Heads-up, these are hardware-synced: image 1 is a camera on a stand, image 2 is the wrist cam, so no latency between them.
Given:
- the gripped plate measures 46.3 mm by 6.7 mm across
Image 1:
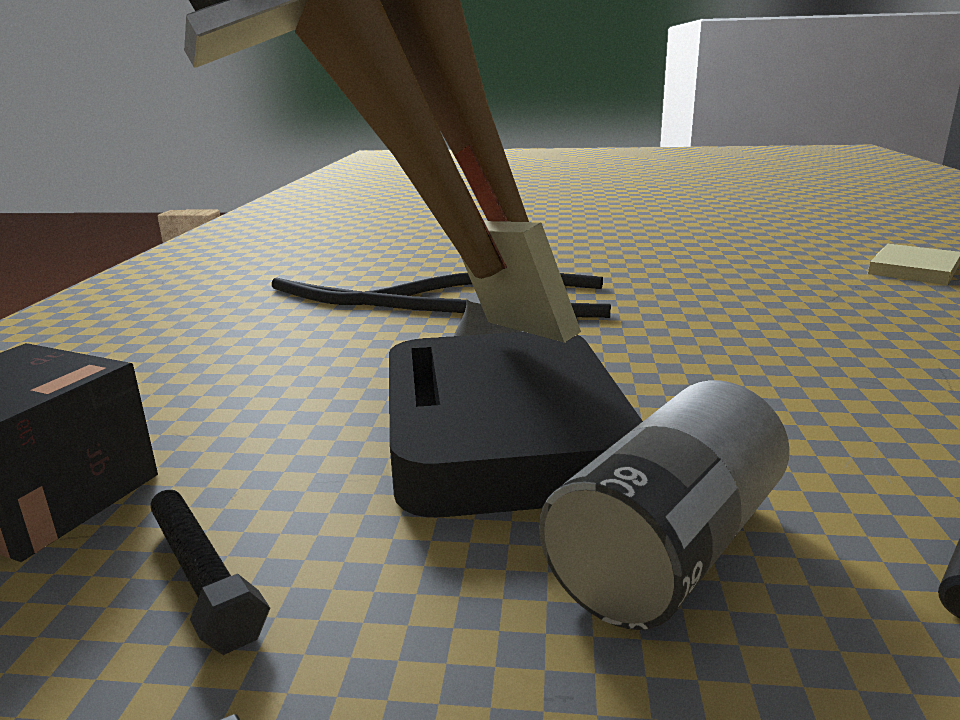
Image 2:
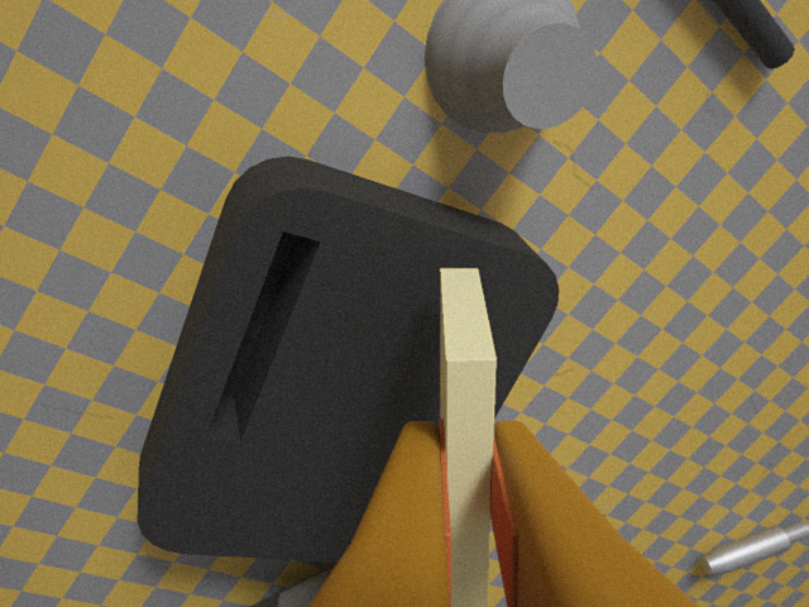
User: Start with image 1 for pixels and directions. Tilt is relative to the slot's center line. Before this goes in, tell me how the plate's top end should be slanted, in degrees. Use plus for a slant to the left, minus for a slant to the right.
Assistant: -20.2°
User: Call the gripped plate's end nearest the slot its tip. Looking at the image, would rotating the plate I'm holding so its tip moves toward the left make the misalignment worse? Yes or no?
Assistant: No
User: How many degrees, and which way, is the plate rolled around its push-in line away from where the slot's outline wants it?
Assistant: 24.3° counterclockwise.
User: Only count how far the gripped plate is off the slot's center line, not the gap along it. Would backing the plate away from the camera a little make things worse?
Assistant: Yes
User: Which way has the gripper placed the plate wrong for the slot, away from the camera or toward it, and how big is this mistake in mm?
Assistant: Away from the camera, 11.1 mm.
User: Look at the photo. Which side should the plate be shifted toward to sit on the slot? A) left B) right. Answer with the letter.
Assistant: A
